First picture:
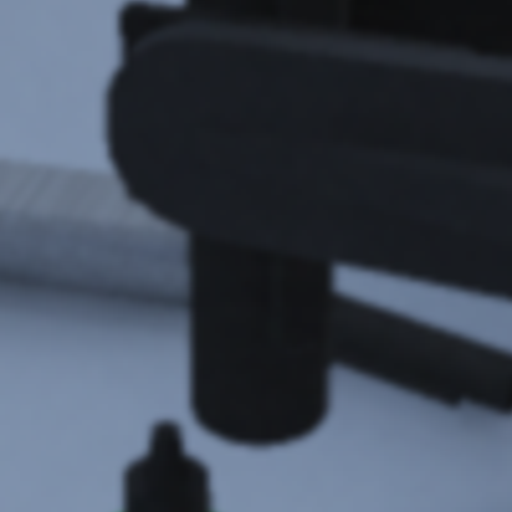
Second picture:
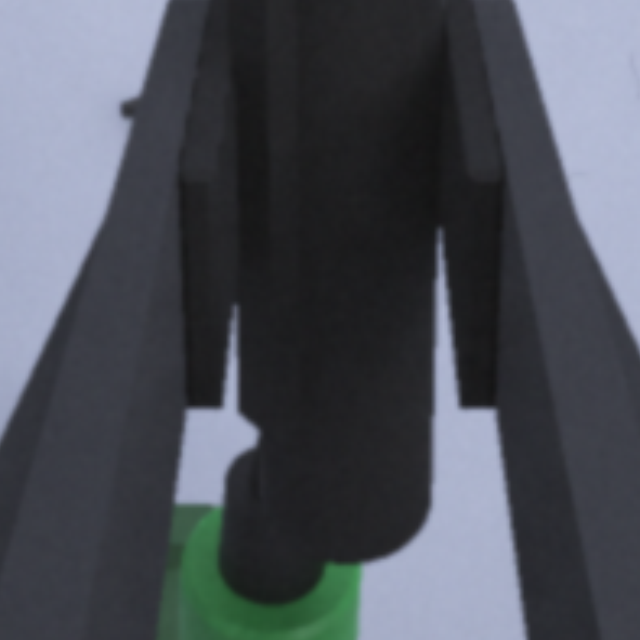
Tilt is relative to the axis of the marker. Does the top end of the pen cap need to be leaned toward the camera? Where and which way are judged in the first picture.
No
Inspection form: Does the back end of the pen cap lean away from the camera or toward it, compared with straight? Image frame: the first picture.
The back end leans 2° toward the camera.
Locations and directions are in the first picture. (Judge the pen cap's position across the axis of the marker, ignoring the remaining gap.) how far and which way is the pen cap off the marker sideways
8.9 mm right
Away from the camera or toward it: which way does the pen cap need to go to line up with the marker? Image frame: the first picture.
toward
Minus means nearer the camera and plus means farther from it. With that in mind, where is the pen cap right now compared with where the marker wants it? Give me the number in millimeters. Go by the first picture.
+2.7 mm
